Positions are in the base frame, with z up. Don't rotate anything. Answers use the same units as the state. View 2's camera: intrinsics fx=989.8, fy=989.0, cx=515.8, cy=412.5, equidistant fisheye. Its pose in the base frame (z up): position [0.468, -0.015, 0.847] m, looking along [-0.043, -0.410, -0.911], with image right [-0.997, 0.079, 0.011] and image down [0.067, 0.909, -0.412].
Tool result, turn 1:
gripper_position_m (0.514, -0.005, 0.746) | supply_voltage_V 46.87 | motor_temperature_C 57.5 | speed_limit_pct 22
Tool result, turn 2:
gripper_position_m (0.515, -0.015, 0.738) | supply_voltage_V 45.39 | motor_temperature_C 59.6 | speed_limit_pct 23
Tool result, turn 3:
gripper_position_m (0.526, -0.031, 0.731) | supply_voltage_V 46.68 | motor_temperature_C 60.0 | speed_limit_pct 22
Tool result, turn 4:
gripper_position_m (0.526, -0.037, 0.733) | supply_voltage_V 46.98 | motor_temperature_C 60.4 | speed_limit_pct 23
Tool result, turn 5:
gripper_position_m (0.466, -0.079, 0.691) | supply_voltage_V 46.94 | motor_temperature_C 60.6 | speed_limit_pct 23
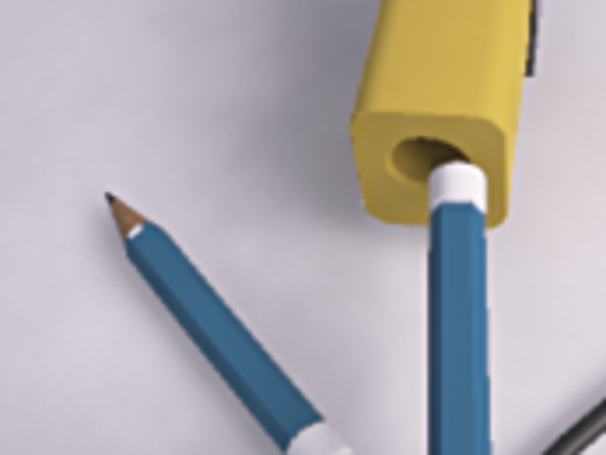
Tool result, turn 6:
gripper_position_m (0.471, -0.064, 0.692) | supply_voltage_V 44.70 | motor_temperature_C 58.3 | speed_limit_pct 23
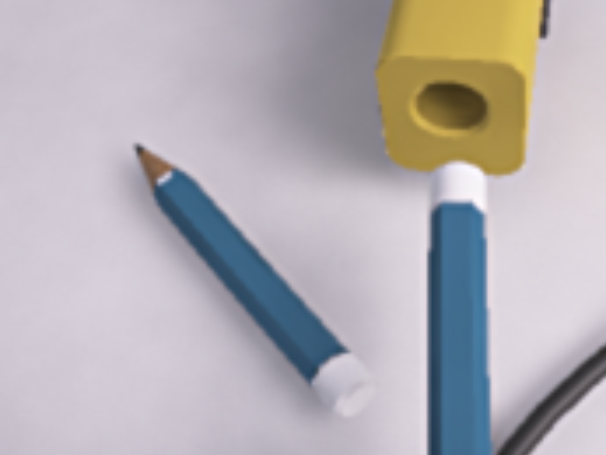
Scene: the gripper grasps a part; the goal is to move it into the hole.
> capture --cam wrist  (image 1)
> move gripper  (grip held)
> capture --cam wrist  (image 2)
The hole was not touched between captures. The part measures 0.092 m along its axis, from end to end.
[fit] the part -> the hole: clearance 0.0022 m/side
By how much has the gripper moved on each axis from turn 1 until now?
(-0.043, -0.059, -0.054)
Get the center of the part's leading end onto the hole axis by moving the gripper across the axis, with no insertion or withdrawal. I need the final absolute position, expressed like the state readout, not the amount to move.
(0.475, -0.065, 0.690)
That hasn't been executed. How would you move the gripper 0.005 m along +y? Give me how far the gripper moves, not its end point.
(0.000, 0.005, 0.000)
